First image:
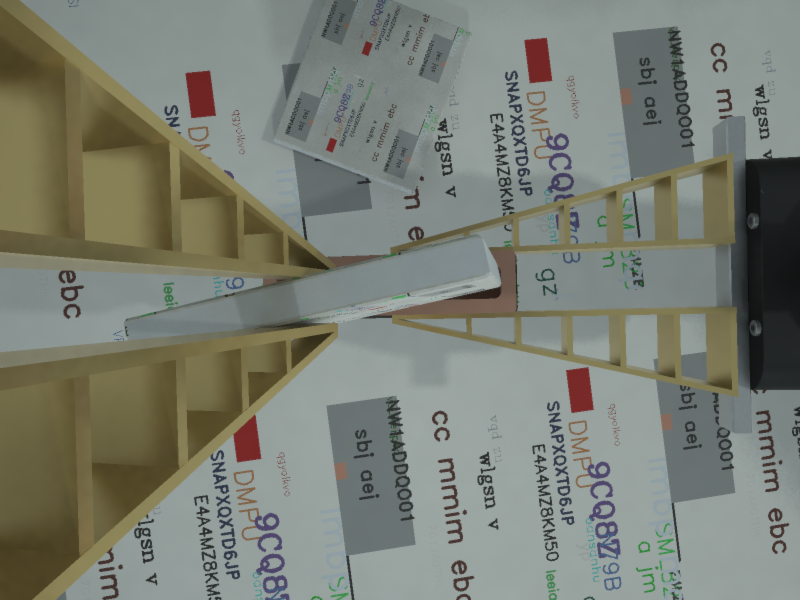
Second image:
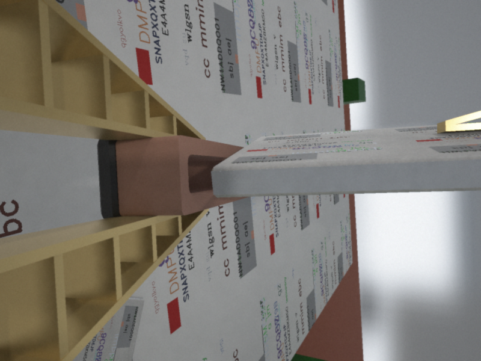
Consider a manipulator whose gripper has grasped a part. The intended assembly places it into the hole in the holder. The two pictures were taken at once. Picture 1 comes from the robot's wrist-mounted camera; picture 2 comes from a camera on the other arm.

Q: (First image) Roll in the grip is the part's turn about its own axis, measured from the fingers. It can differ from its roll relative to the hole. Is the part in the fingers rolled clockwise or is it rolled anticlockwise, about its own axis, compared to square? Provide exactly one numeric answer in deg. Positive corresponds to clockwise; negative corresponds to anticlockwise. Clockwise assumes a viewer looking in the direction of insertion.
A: -11
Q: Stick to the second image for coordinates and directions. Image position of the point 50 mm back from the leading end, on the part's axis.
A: (392, 151)
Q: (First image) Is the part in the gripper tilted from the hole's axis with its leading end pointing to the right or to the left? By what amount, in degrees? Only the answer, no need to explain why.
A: Right, 3°
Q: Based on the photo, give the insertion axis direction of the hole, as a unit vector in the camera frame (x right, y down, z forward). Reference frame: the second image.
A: [-0.96, 0.04, 0.29]
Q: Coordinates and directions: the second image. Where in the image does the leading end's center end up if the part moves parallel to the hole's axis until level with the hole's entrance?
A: (231, 159)
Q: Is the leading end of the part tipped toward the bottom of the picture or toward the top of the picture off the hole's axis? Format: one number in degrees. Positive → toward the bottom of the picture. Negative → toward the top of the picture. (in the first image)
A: 0
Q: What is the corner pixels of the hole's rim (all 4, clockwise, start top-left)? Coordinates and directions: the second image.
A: (187, 154), (258, 160), (259, 183), (189, 196)
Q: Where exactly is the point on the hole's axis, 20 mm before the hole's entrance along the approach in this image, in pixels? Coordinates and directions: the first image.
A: (375, 283)
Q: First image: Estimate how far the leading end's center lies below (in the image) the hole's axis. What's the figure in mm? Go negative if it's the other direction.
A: +4.7
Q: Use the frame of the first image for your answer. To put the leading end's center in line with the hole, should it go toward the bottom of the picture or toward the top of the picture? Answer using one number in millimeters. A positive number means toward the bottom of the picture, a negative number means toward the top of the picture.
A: -4.7
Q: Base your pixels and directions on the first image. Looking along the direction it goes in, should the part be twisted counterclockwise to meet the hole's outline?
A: No.
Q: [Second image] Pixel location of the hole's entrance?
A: (233, 173)
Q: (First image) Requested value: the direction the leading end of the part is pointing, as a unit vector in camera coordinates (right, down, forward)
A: [0.19, -0.01, 0.98]
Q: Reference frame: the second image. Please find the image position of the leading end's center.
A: (243, 159)
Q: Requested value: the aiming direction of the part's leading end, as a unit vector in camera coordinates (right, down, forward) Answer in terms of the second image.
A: [-0.97, 0.04, 0.24]
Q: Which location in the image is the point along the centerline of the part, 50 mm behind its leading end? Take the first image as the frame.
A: (346, 299)
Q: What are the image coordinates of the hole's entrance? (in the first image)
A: (386, 285)
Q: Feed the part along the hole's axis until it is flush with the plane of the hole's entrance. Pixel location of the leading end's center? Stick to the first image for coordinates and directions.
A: (390, 299)
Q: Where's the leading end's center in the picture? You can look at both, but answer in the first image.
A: (388, 299)
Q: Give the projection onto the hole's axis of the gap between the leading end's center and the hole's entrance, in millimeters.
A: 4.4 mm
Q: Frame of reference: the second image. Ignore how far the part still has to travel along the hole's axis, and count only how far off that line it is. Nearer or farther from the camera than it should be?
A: nearer
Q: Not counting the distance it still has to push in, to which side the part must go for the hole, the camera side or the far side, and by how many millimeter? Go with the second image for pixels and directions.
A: To the far side, 1.2 mm.
